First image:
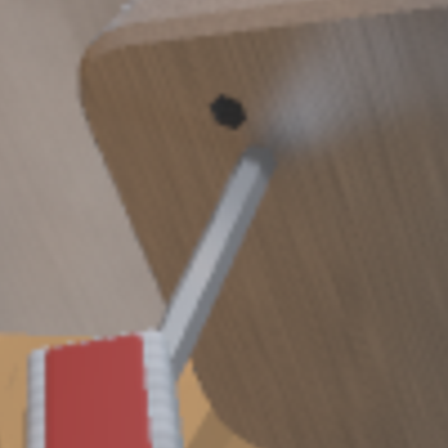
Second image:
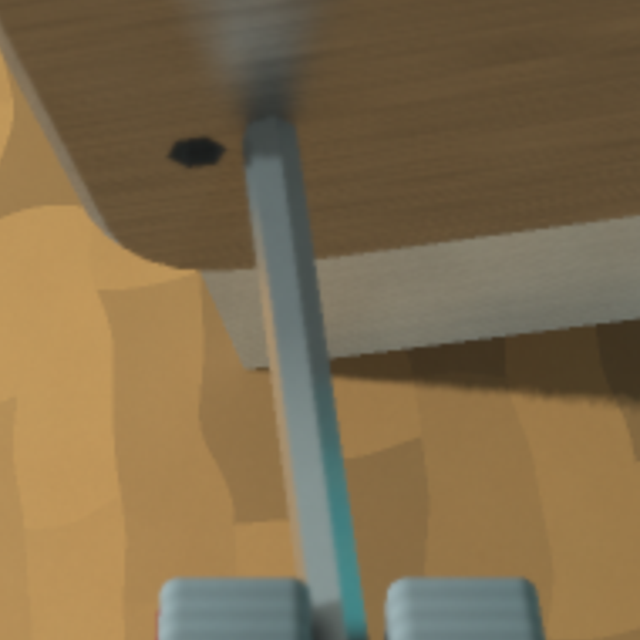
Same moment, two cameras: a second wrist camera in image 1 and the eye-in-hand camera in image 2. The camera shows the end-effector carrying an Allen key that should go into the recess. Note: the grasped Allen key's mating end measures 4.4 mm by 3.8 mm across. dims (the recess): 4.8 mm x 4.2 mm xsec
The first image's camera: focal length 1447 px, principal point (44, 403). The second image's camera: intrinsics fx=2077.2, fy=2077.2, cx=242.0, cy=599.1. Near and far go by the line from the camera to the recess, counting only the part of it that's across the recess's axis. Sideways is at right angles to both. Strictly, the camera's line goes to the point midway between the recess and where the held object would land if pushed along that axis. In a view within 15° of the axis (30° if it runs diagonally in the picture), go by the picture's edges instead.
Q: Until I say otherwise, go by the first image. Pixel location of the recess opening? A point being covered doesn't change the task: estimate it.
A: (228, 112)
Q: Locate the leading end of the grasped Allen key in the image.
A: (259, 158)
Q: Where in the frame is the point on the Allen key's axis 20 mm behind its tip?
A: (204, 274)
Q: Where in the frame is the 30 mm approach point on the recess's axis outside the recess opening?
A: (98, 273)
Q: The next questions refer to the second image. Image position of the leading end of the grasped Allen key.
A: (268, 131)
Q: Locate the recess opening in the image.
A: (196, 152)
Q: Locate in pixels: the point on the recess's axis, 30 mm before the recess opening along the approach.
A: (214, 511)
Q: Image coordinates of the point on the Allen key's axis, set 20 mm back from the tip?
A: (297, 350)
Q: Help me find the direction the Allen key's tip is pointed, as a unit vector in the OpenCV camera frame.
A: [-0.10, -0.89, 0.45]
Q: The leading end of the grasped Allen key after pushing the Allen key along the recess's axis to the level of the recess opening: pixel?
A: (268, 126)
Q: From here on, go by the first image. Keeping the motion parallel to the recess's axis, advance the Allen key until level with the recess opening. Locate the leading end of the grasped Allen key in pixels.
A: (260, 156)
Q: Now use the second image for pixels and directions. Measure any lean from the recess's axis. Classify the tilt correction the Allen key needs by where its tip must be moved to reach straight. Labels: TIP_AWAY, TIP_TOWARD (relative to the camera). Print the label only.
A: TIP_TOWARD
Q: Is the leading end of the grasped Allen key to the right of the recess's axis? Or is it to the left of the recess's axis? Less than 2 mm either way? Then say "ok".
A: right
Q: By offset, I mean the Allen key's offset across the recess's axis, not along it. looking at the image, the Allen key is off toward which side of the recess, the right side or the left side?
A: the right side
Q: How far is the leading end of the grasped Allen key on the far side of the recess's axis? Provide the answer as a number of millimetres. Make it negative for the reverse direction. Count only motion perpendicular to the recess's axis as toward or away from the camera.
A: -3.1
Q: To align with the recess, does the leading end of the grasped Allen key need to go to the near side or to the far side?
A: far side
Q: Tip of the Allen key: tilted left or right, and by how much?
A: Left by 3°
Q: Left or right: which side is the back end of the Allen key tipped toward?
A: Right
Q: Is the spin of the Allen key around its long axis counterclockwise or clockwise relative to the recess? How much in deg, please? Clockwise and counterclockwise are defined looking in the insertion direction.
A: counterclockwise, 6°
